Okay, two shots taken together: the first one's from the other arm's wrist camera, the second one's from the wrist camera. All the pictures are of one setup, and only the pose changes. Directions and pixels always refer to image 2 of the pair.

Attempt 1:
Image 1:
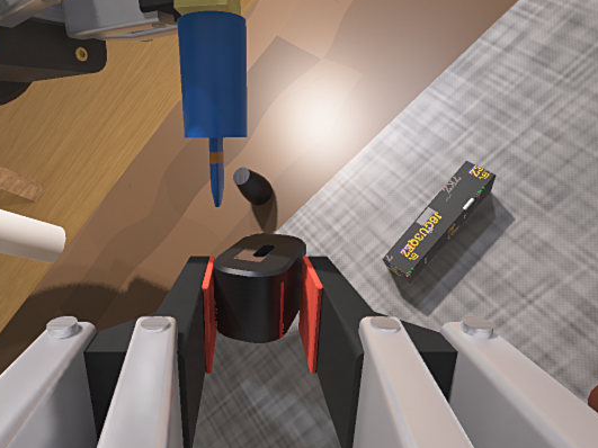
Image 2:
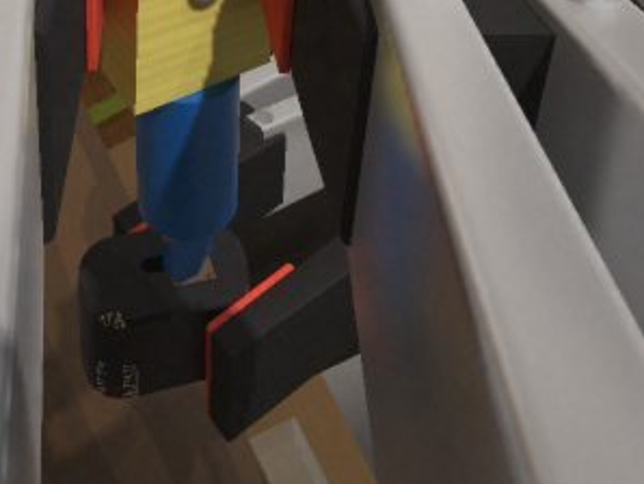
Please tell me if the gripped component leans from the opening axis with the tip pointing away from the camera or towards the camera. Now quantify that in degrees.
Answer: Away, 1°
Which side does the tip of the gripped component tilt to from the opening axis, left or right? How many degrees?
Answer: Right, 2°
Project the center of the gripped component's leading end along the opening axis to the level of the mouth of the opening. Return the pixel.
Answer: [185, 325]

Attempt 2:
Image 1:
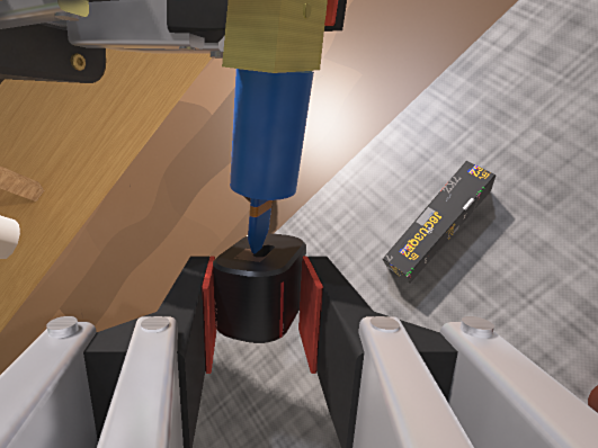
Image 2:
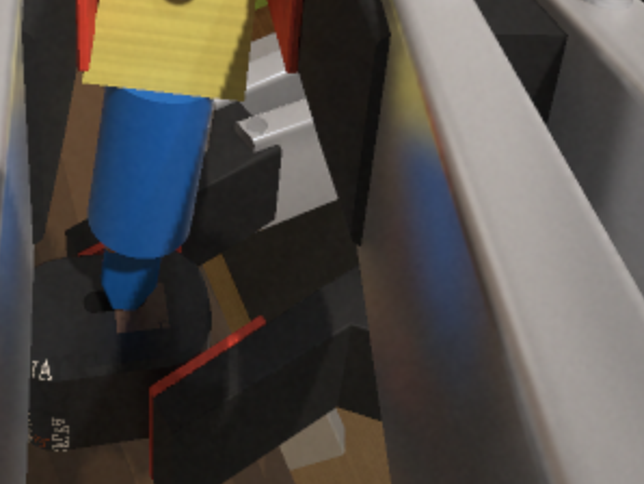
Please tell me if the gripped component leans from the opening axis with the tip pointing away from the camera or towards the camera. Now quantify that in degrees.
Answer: Towards, 9°
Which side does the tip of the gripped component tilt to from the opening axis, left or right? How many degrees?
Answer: Left, 7°
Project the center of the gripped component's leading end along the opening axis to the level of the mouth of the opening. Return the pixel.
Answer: [124, 308]
